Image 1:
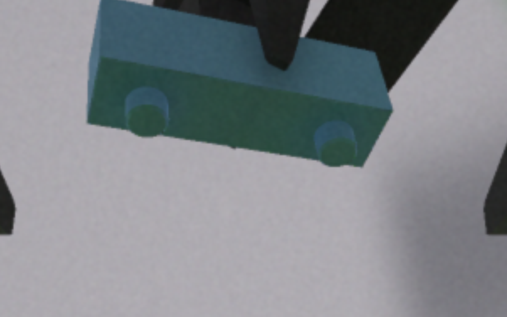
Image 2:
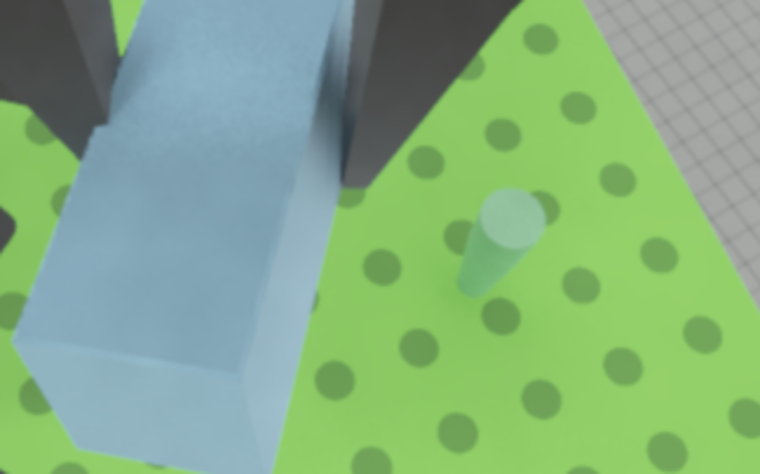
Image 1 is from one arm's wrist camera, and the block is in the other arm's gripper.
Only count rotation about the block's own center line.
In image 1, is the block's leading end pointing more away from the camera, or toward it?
toward
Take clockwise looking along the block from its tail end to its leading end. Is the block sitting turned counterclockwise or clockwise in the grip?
clockwise
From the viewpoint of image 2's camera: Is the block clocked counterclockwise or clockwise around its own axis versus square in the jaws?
clockwise
